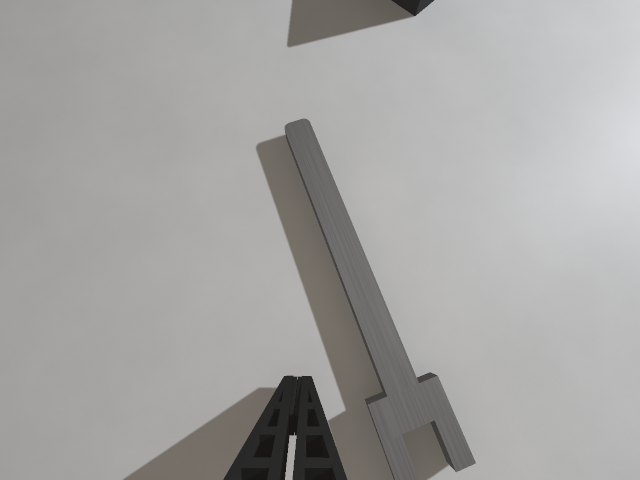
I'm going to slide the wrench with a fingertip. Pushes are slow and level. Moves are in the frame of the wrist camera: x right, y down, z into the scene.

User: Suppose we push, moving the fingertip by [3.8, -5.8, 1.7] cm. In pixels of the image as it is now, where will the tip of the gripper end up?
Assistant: [369, 263]

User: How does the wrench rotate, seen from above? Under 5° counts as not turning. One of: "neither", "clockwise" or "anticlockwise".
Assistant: neither
